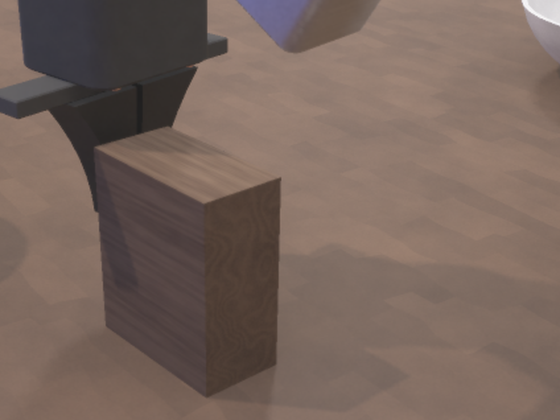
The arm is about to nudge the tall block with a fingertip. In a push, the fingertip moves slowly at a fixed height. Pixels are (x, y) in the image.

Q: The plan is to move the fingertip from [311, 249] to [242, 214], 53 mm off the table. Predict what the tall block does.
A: It slides, and turns counterclockwise by about 10° (seen from above).

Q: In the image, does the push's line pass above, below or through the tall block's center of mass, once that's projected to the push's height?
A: Above it

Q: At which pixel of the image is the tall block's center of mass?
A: [186, 257]

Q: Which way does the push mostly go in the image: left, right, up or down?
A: left
